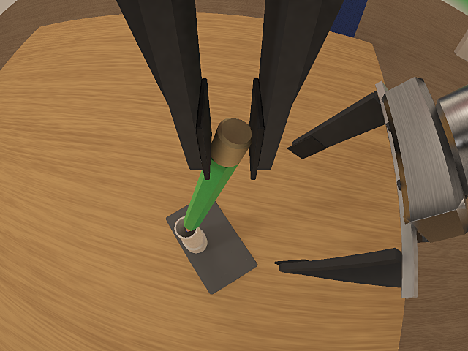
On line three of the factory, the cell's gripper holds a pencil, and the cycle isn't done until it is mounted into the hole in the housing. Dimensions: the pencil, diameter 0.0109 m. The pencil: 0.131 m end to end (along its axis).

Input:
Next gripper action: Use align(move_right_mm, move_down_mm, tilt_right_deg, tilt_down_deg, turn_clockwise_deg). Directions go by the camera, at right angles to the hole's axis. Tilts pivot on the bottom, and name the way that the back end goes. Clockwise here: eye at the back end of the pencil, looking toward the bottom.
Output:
align(-2.5, -4.5, -15, 0, 0)

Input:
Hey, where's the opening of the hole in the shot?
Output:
(185, 227)

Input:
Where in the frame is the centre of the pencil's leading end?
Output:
(187, 231)

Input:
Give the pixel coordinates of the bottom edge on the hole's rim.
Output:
(185, 237)

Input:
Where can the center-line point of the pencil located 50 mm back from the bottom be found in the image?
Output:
(196, 212)

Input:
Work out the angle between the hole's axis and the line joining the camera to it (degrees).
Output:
17 degrees

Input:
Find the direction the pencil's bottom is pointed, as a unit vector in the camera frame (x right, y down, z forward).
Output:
[-0.26, 0.42, 0.87]

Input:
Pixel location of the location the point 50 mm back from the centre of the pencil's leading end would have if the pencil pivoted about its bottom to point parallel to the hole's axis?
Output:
(173, 210)

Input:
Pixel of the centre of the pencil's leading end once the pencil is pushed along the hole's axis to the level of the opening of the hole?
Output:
(188, 233)
